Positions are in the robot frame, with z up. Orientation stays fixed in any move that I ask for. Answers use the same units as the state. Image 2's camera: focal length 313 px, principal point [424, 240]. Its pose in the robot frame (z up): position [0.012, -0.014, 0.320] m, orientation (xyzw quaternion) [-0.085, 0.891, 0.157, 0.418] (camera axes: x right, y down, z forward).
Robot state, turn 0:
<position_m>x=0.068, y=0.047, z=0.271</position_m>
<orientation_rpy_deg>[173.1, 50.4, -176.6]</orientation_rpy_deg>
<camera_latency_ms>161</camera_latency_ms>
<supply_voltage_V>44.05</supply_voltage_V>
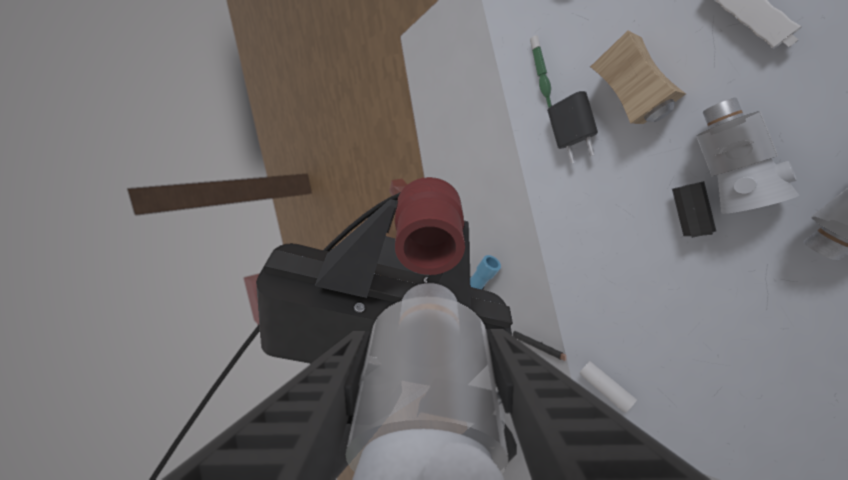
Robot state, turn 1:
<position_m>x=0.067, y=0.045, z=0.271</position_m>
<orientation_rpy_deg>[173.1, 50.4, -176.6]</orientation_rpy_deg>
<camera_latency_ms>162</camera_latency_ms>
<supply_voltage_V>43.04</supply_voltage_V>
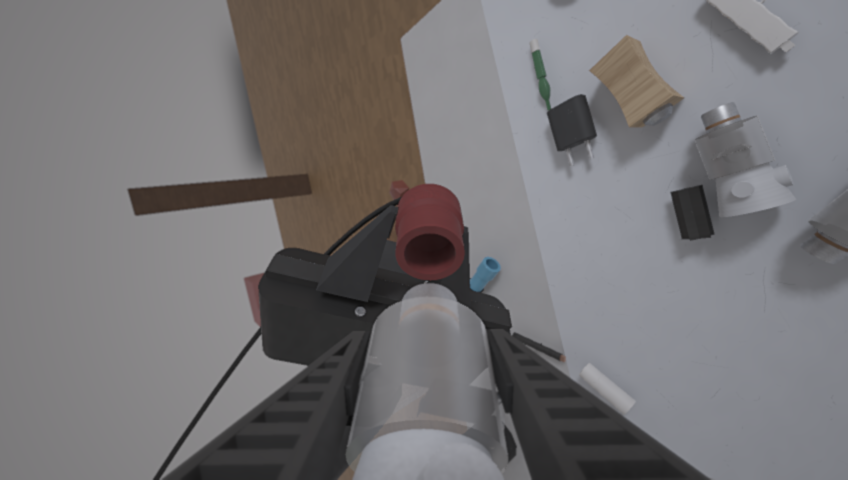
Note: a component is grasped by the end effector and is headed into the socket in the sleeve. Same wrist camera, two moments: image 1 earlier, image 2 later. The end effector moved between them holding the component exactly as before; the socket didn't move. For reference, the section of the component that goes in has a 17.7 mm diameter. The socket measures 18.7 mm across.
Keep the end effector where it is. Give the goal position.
x=0.067, y=0.045, z=0.271

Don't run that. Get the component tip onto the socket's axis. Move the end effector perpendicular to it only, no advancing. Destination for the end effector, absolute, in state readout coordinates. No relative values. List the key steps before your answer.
Now at x=0.067, y=0.045, z=0.271
Move by x=-0.001, y=-0.005, z=0.001
x: 0.067 - 0.001 = 0.066
y: 0.045 - 0.005 = 0.040
z: 0.271 + 0.001 = 0.272
Final answer: x=0.066, y=0.040, z=0.272
